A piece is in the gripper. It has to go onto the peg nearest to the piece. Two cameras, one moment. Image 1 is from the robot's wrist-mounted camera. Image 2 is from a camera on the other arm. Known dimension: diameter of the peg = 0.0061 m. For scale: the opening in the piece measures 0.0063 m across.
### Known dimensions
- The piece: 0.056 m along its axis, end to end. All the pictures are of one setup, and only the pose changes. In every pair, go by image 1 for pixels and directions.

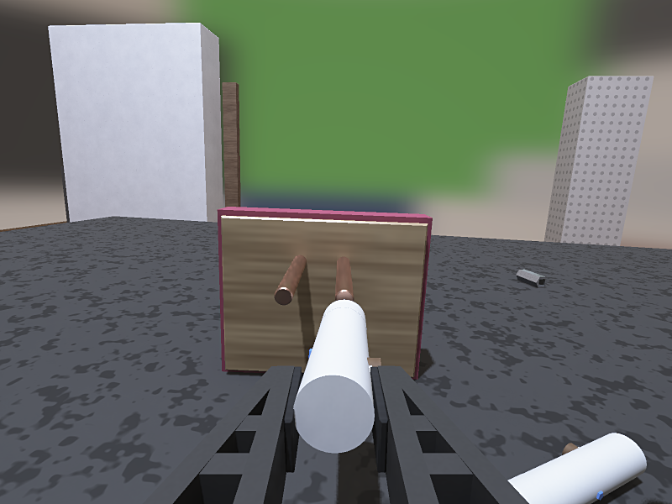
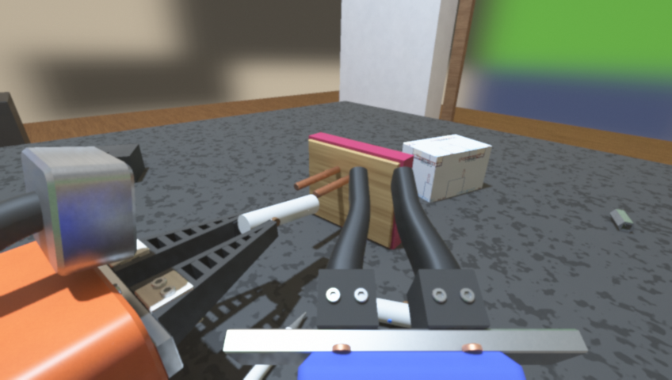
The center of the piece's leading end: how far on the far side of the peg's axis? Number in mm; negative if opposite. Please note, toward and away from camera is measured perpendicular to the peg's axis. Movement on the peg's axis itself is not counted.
+6

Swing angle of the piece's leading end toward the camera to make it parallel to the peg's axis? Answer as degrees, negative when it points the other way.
+7
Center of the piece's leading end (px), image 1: (344, 320)

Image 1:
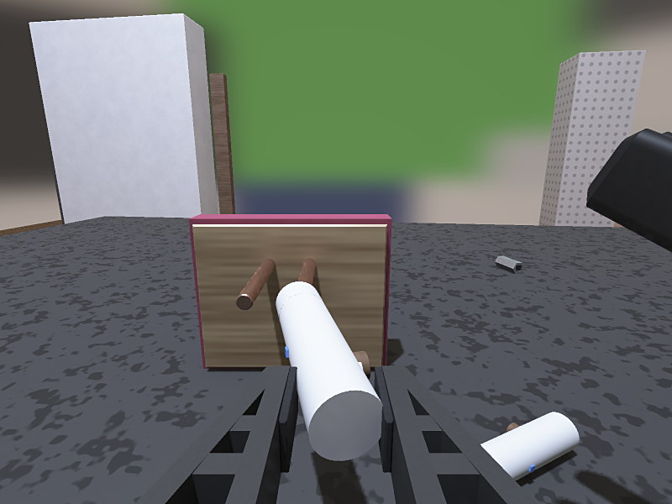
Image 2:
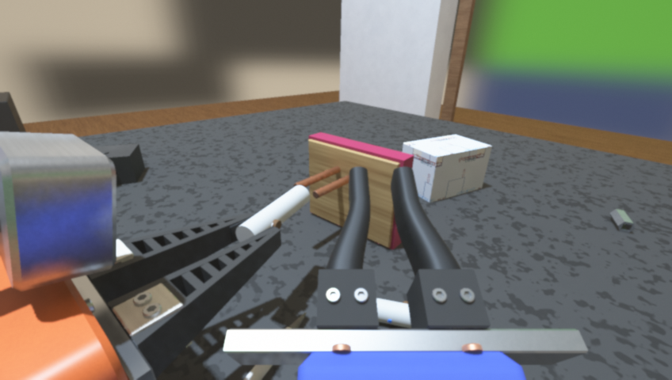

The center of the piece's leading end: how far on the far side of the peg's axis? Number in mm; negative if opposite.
-6
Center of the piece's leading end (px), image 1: (297, 302)
